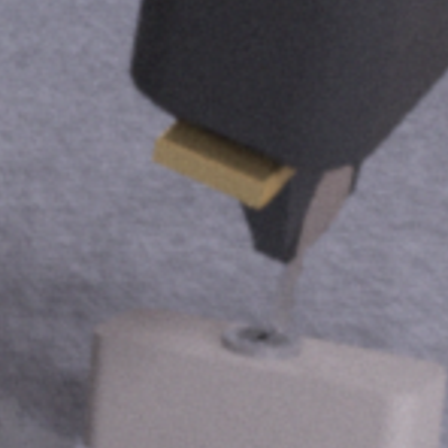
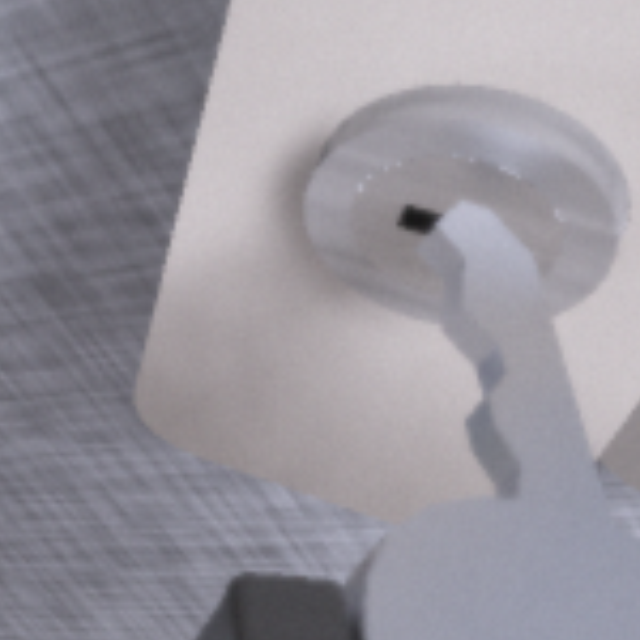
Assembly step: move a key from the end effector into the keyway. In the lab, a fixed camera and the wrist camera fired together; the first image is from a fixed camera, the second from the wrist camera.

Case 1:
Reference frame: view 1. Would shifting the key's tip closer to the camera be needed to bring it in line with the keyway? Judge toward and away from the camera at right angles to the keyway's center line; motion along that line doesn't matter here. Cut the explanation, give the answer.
No

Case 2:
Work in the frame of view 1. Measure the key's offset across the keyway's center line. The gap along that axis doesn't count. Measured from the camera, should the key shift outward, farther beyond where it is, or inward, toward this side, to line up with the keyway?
Outward

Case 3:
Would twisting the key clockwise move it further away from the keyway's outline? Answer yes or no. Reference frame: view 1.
Yes

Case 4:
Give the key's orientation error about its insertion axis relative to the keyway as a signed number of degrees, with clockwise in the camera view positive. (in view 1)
18°

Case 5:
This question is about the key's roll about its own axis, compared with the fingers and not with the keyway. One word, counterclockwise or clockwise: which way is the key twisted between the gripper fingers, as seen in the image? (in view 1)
clockwise

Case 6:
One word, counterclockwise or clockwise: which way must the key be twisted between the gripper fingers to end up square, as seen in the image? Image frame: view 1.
counterclockwise

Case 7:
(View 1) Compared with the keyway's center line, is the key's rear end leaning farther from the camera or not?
No

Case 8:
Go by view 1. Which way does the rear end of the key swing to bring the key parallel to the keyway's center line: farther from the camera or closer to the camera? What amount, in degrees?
Farther, 24°
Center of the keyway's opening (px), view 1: (262, 337)
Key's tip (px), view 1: (278, 331)
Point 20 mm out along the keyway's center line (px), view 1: (271, 250)
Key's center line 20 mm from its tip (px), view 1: (294, 261)
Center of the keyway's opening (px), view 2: (453, 230)
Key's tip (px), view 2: (464, 217)
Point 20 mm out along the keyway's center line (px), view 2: (350, 499)
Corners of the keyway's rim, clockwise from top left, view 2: (405, 202), (514, 235), (501, 257), (395, 225)
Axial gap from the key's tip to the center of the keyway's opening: 0.2 cm
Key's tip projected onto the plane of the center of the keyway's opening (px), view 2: (475, 191)
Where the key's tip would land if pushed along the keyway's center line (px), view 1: (277, 340)

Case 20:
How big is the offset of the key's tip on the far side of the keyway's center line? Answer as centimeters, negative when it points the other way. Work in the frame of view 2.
-0.4
